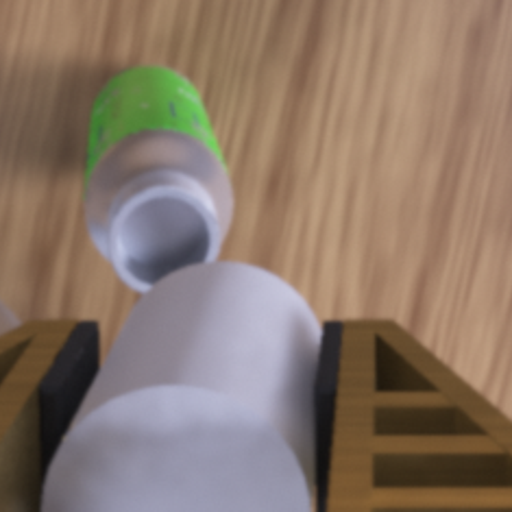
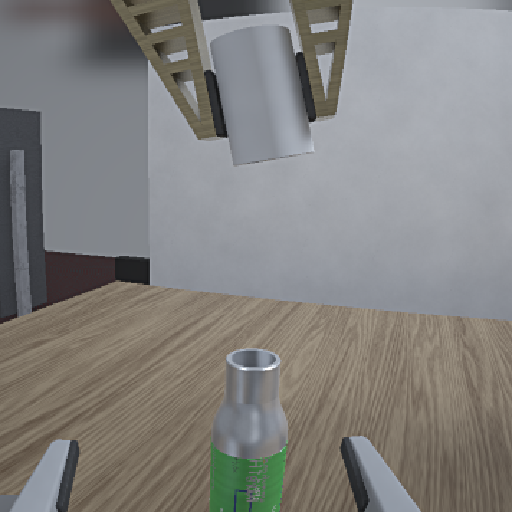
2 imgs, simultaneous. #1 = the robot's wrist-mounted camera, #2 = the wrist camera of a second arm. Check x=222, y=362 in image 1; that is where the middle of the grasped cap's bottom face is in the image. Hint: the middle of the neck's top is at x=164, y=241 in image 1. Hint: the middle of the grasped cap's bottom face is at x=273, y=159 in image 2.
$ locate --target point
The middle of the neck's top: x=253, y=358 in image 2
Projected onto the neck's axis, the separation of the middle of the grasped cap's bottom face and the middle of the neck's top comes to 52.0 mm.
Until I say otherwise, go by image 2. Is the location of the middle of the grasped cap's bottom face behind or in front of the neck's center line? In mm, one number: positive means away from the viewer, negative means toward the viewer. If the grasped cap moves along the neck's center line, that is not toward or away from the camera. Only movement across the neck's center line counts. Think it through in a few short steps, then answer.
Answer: Image 2: leading end at x=273, y=159, neck at x=253, y=358
Image 1: leading end at x=222, y=362, neck at x=164, y=241
Let g be the gap along the axis, d the offset away from image 2's camera, and s the offset to the right in image 2
s ≈ 4.0 mm
In image 2 it looks 48.4 mm out along the axis: 0.92 g + 0.38 d - 0.01 s = 48.4
In image 1 it looks 12.3 mm out along the axis: 0.25 g - 0.97 d + 0.04 s = 12.3
Solving: g = 52.3 mm, d = 1.0 mm
Final answer: 1.0
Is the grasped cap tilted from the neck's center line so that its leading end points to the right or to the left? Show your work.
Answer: Leading end at x=273, y=159
30 mm back along its center line: x=250, y=43
If it were straight, that would be at x=272, y=42
The difference has a component of 22.0 px to the left
At about 3.98 px/mm, that's 22.0 / 3.98 = 5.5 mm
Its rear end leans asin(5.5 / 30) = 11° that way, so its leading end points to the right
Final answer: right
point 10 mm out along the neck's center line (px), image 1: x=166, y=261
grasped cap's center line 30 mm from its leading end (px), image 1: x=178, y=505
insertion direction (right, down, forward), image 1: [-0.17, -0.08, 0.98]
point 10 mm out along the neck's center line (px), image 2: x=254, y=323
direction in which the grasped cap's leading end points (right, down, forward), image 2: [0.19, 0.97, 0.14]
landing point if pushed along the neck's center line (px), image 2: x=268, y=357
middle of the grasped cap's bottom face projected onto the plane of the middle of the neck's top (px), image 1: x=193, y=231
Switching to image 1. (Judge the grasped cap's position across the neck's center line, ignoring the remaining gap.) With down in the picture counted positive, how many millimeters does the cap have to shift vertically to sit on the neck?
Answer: 1.2 mm
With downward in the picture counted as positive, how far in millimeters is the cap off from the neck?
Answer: -1.2 mm
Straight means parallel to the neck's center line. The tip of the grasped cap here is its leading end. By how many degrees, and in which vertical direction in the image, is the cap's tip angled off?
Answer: 2° up
